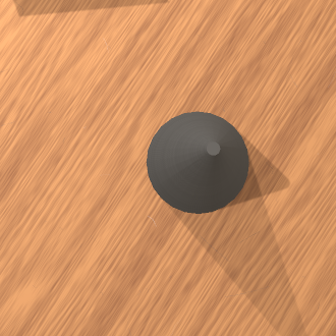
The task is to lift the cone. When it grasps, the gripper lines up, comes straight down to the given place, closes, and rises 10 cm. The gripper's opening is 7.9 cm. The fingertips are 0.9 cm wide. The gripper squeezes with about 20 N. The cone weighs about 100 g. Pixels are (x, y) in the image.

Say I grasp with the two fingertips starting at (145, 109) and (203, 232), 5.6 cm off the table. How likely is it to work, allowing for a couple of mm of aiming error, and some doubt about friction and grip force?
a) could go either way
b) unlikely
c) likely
b
